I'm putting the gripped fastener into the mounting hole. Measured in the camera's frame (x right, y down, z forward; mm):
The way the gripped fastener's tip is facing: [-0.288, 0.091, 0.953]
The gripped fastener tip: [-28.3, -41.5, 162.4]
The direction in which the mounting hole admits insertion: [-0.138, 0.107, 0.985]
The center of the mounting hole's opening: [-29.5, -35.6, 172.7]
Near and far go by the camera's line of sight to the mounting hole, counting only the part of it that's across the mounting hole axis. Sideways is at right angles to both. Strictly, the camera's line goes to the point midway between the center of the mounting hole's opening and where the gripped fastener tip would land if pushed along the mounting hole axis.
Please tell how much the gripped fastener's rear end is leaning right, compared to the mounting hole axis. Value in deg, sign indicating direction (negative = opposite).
9
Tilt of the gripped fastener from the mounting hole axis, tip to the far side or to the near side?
far side
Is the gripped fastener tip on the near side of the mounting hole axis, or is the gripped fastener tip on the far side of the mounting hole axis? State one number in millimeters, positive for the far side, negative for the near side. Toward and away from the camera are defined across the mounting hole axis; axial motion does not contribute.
5
